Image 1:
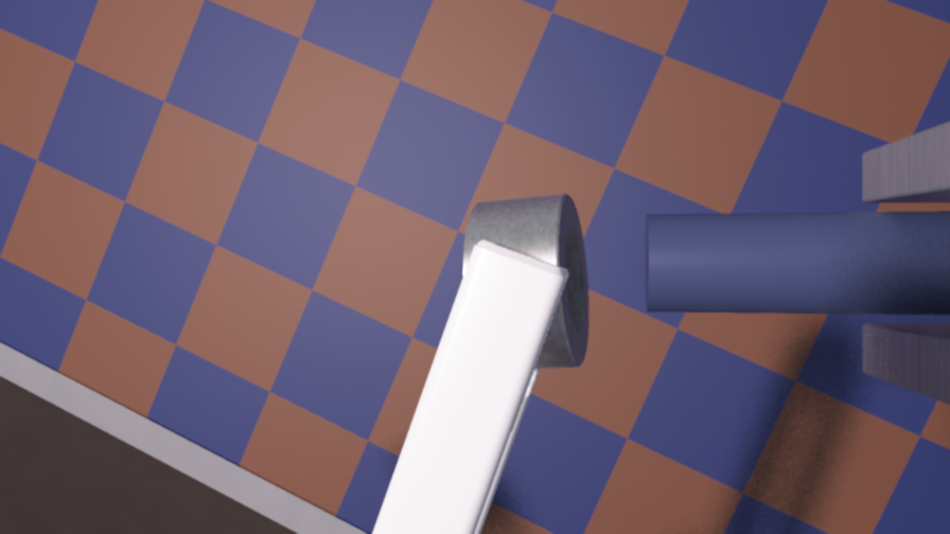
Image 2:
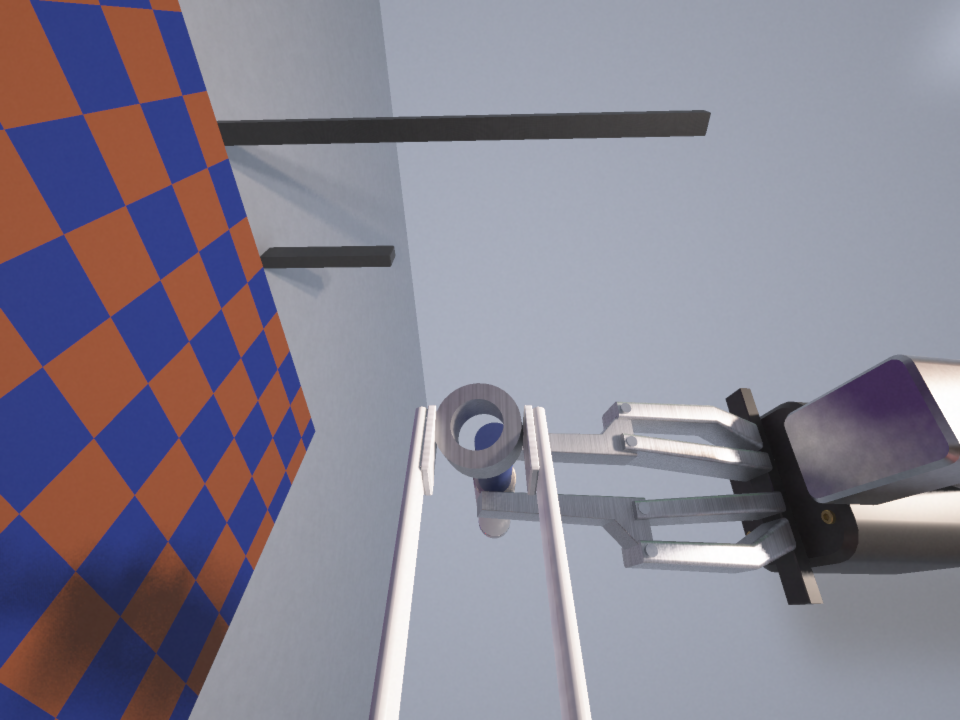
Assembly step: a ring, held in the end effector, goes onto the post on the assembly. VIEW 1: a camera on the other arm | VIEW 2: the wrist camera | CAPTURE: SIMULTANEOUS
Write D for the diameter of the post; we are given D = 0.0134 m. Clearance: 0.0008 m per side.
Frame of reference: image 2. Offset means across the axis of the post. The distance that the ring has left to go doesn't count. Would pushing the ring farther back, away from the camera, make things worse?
No
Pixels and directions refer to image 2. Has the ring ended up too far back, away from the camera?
No
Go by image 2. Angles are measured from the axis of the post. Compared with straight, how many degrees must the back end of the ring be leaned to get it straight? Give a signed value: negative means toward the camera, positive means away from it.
+4°
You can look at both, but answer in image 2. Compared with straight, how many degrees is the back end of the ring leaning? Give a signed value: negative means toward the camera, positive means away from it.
-4°
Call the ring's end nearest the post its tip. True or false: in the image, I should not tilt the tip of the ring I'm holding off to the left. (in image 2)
False
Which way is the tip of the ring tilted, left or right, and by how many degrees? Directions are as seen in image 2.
Right, 6 degrees
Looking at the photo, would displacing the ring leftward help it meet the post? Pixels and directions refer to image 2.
No
